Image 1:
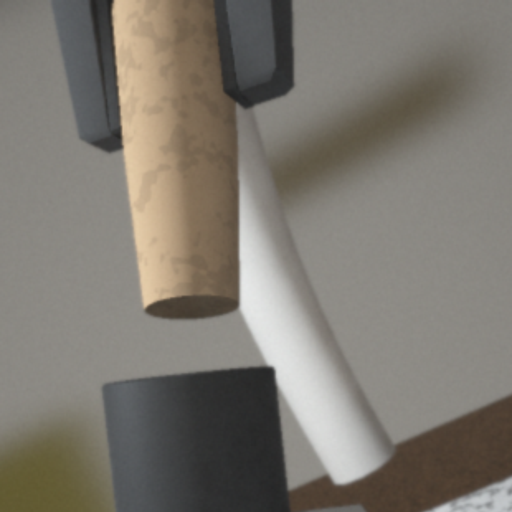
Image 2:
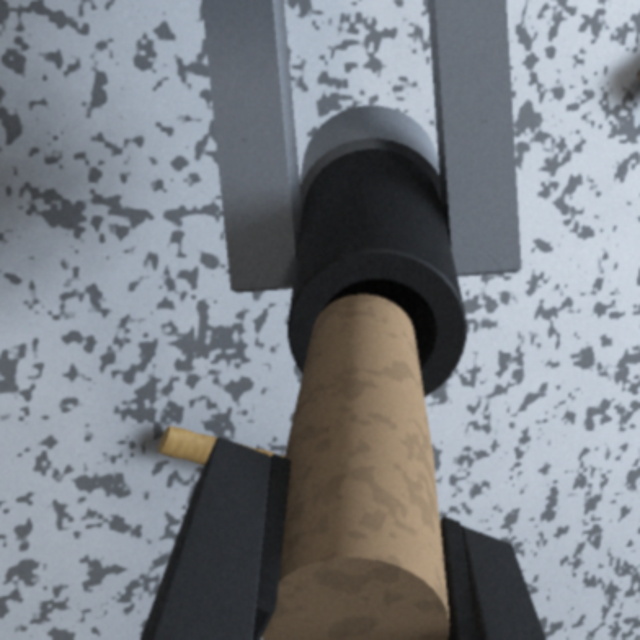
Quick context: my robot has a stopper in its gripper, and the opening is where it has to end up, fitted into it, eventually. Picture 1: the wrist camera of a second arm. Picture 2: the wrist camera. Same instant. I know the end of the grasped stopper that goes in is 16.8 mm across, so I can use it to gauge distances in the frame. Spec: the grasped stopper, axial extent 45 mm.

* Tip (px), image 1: (192, 308)
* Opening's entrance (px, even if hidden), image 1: (189, 375)
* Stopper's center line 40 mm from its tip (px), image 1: (174, 49)
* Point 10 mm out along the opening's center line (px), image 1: (182, 309)
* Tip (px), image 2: (363, 338)
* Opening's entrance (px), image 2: (377, 332)
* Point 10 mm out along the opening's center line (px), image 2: (378, 368)
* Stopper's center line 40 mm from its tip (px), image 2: (355, 581)
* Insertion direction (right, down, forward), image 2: [0.00, -0.31, 0.95]
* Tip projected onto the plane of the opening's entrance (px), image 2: (362, 306)
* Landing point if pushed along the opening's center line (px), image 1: (199, 373)
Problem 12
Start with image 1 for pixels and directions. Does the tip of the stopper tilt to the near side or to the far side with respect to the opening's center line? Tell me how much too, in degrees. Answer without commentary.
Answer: Near side, 7°
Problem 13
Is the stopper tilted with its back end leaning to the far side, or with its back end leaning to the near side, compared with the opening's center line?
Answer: Far side
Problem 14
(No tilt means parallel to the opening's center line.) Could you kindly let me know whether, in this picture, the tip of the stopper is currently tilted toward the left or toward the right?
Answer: The tip is tilted toward the left.
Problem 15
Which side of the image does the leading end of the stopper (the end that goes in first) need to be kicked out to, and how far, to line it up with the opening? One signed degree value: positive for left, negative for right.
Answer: -2°
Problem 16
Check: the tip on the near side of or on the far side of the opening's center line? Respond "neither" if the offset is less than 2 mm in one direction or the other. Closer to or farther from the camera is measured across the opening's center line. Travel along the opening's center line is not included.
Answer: Near side
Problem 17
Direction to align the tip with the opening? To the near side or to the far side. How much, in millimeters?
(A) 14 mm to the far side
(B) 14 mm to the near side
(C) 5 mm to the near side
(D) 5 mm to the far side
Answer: D
